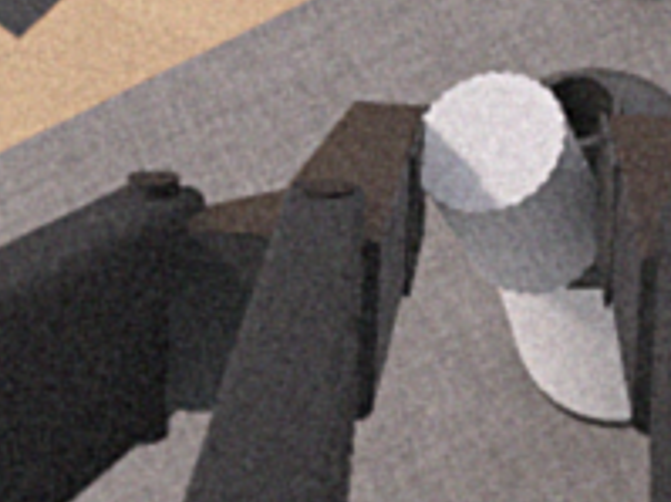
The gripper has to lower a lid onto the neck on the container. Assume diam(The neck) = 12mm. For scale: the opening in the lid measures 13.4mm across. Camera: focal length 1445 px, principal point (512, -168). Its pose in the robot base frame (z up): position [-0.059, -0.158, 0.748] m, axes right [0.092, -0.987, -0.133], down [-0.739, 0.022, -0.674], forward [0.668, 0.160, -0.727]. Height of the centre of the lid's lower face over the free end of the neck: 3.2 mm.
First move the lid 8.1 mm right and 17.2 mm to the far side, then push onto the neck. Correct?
Not yet. Swing the lid's back end 7.8° right, pivoting on its leading end. Then make that move, and push it straight on.
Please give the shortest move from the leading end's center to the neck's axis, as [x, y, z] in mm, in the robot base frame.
[18.7, -3.3, 0.0]
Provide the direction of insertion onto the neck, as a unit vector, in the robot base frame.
[0.00, 0.00, -1.00]
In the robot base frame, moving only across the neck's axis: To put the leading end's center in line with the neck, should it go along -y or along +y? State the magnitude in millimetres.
3.3 mm -y
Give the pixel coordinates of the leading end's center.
(536, 226)
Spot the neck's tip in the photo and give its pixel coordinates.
(576, 107)
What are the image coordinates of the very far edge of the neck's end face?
(567, 69)
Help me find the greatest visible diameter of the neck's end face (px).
92
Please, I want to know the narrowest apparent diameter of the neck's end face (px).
78
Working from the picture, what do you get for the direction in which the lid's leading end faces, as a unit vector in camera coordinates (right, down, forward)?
[0.27, 0.65, 0.71]
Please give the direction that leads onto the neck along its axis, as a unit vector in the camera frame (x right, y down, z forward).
[0.13, 0.67, 0.73]
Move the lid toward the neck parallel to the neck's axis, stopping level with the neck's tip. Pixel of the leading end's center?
(539, 239)
